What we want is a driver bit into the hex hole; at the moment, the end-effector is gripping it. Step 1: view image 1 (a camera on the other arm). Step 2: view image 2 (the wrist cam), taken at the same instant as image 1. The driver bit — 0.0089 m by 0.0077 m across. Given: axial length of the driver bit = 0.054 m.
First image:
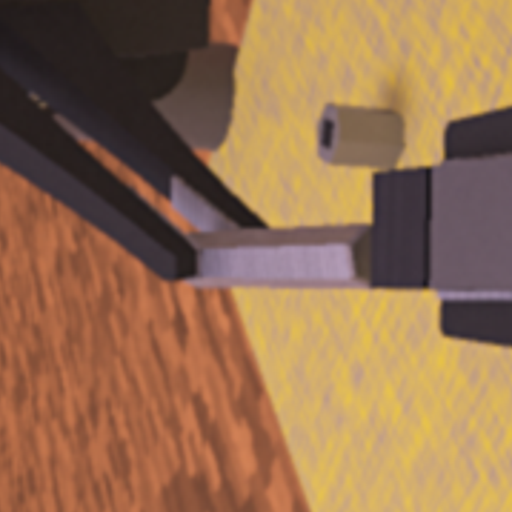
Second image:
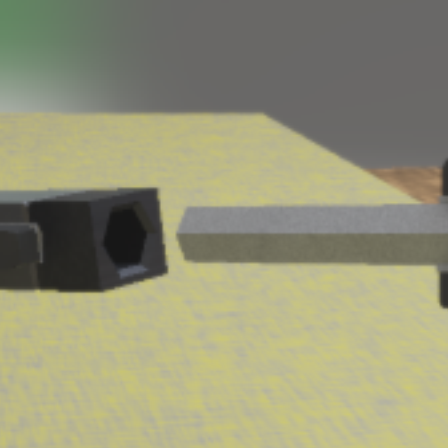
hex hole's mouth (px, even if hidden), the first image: (414, 232)
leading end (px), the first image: (373, 256)
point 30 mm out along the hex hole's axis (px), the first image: (294, 237)
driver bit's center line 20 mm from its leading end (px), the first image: (296, 257)
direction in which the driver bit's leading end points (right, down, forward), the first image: [0.59, 0.03, -0.81]
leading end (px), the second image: (193, 235)
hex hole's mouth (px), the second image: (130, 238)
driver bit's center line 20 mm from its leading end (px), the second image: (310, 235)
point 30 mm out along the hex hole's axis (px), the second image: (303, 239)
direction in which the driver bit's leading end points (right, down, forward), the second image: [-0.89, -0.03, 0.45]
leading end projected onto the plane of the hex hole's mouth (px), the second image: (143, 235)
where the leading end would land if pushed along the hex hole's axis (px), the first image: (413, 255)

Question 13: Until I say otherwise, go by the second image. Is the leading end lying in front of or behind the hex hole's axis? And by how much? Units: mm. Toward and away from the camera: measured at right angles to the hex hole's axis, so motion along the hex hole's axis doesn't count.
behind, 2.8 mm

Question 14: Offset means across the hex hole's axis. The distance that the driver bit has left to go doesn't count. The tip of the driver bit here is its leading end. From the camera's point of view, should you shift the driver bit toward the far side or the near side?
The near side

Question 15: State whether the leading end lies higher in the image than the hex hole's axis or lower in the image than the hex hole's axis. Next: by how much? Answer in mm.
higher, 0.6 mm

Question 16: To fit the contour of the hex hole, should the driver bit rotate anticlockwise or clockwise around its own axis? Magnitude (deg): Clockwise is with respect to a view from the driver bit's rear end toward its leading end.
anticlockwise, 12°

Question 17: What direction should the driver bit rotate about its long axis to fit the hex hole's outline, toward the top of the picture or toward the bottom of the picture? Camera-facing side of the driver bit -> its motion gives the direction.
down

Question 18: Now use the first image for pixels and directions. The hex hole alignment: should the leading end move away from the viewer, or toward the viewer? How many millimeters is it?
away, 0.3 mm
